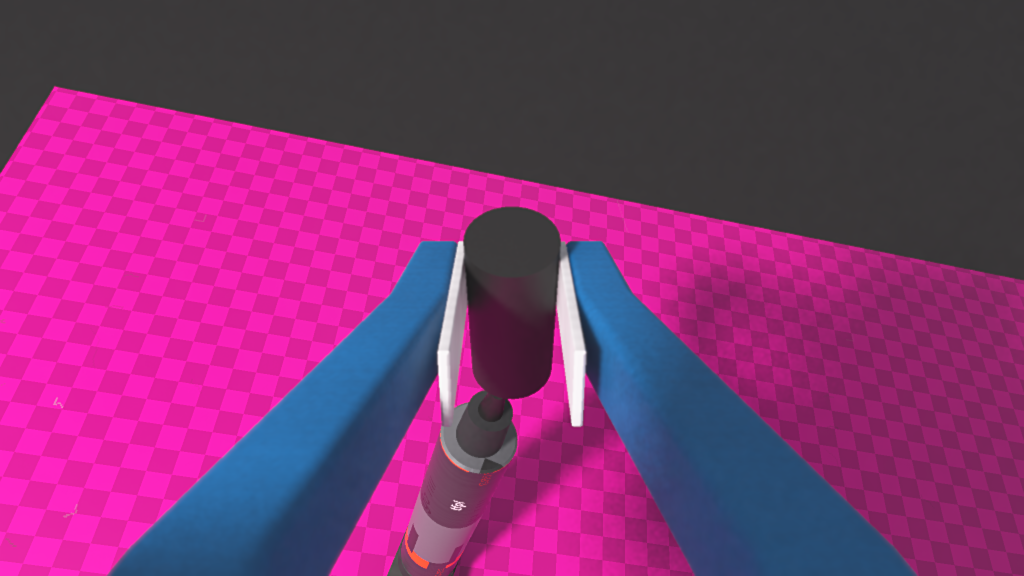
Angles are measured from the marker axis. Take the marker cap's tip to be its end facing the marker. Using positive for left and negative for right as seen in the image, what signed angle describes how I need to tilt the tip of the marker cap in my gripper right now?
13°
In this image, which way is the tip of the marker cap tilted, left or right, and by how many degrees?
Right, 13 degrees
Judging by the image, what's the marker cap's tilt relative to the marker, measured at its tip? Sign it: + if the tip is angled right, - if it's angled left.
13°
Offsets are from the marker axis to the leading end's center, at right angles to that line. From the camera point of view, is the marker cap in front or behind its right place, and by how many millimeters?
In front, 2.3 mm
